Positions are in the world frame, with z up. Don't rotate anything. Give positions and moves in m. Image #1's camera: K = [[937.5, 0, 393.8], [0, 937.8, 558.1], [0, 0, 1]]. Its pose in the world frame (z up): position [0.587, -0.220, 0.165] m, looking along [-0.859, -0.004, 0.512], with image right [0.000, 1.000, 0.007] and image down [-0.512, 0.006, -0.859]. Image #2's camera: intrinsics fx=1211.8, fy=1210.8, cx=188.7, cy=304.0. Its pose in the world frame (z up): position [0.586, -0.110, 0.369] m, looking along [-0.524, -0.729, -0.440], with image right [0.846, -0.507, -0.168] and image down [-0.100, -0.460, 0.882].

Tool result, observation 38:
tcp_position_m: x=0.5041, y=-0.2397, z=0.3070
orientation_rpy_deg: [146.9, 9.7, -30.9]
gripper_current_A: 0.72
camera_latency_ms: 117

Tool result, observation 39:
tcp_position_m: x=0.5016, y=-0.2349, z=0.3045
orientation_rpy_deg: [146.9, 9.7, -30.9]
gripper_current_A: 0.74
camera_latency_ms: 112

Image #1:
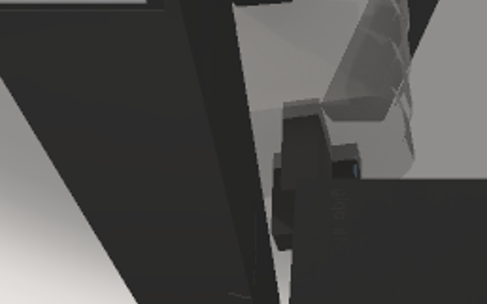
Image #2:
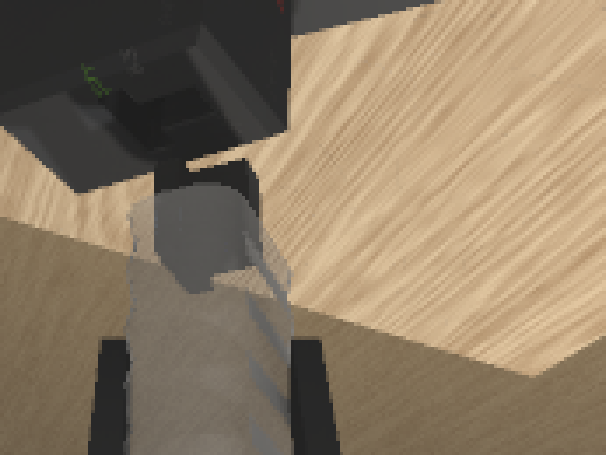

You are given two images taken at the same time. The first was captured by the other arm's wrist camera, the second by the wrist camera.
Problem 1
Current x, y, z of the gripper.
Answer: x=0.5016, y=-0.2349, z=0.3045
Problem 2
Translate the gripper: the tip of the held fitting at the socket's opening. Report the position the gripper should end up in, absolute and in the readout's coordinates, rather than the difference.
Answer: x=0.5001, y=-0.2224, z=0.3017
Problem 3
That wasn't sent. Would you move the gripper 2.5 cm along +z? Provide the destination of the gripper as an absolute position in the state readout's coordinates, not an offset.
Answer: x=0.5016, y=-0.2349, z=0.3295
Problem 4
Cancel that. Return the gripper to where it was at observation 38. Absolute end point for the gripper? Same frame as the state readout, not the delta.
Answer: x=0.5041, y=-0.2397, z=0.3070
